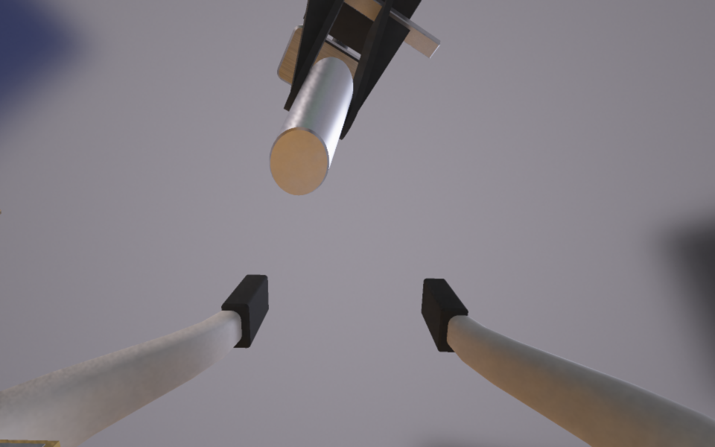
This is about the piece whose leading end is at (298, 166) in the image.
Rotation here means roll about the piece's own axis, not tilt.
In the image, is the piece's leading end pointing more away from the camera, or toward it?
toward

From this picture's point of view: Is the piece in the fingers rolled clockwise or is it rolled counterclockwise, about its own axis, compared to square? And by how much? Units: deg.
counterclockwise, 9°
